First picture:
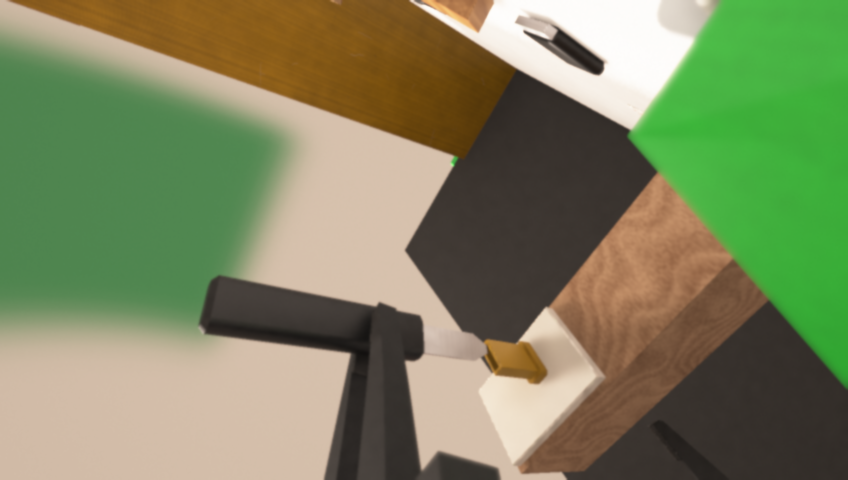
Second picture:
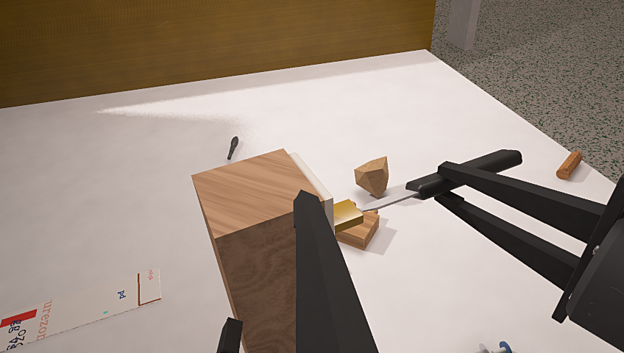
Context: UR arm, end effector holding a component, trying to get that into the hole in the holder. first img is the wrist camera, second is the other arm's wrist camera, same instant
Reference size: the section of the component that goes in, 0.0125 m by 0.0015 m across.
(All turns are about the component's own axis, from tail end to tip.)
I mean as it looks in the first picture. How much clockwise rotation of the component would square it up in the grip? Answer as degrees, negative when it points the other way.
-26

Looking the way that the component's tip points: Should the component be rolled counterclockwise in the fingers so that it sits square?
Yes

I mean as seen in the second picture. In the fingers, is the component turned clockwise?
No
